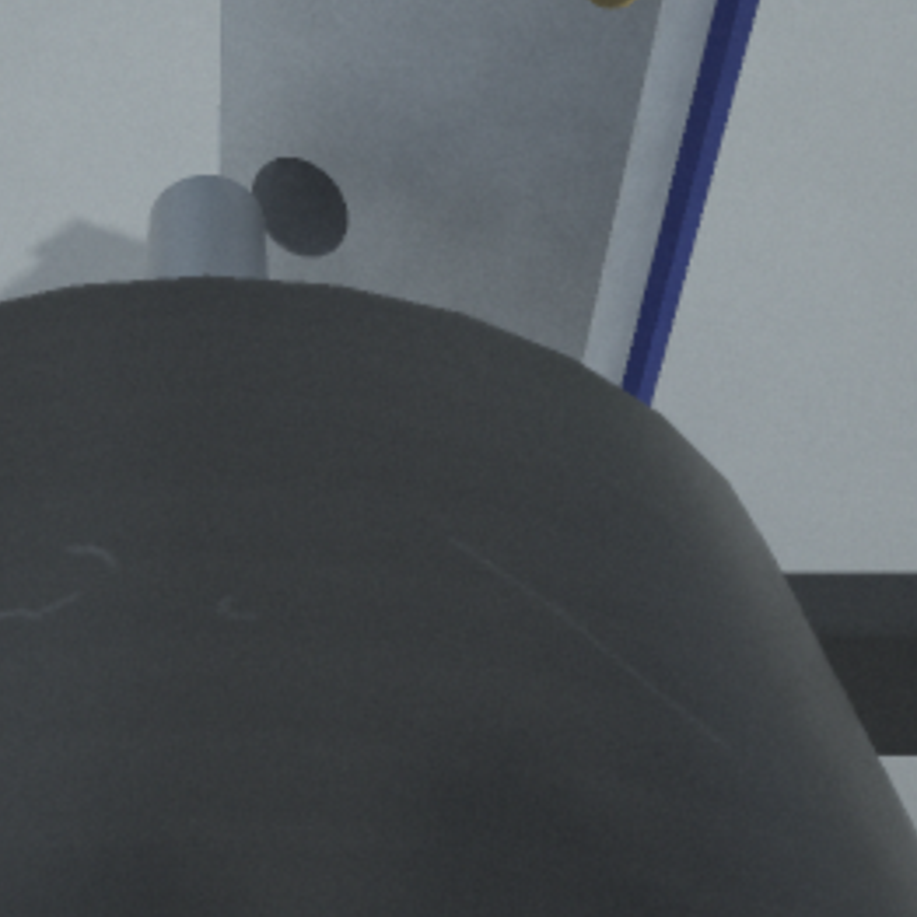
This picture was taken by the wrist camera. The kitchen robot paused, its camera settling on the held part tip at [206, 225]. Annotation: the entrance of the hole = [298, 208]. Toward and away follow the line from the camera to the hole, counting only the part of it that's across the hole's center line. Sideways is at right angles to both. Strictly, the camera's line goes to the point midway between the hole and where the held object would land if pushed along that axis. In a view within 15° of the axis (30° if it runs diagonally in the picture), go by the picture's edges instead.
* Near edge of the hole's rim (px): [333, 180]
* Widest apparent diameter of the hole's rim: 110 px
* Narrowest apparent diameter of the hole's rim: 85 px
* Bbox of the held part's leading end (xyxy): [148, 175, 264, 274]
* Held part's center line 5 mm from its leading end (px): [206, 247]
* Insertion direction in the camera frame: [0.54, -0.48, 0.69]
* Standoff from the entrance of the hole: 15.2 mm
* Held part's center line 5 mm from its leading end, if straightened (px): [183, 244]
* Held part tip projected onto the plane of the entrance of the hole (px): [270, 175]
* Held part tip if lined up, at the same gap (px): [237, 261]

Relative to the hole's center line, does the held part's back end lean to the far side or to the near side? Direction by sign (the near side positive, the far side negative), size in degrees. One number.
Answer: 23

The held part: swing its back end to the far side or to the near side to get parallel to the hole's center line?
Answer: Far side

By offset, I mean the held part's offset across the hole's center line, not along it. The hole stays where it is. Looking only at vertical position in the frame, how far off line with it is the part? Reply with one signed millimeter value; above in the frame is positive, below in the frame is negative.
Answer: +5.7 mm

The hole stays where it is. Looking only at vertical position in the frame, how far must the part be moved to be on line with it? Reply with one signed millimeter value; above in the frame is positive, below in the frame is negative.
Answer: -5.7 mm

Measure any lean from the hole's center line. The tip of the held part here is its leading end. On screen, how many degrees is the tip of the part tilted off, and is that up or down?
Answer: 24°, up

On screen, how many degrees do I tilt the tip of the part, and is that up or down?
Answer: 24°, down
